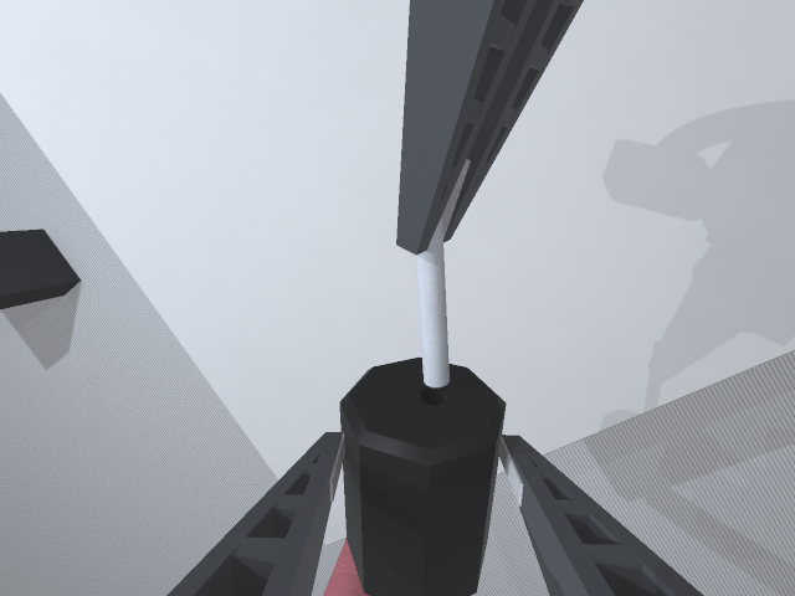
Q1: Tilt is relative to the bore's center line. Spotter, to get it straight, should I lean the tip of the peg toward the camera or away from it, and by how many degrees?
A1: Away from the camera, 3°
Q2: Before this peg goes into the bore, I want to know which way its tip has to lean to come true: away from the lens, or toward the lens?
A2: Away from the lens
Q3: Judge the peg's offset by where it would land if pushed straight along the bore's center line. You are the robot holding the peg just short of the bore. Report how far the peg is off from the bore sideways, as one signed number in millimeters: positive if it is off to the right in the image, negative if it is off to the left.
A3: +0.8 mm
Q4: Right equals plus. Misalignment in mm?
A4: 0.8 mm
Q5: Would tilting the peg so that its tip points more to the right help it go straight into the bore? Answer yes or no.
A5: no
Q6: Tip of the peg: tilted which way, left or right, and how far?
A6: 6° to the right
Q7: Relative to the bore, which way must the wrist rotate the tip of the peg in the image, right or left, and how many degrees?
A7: Left, 6 degrees
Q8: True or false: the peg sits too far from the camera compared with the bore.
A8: True
